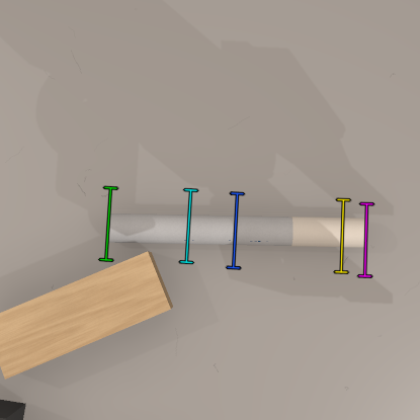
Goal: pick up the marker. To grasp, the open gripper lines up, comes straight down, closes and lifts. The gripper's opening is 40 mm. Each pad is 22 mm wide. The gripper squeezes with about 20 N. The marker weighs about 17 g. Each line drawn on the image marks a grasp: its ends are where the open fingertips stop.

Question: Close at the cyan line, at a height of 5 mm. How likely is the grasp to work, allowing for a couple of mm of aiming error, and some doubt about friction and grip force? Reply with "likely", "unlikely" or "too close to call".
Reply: likely
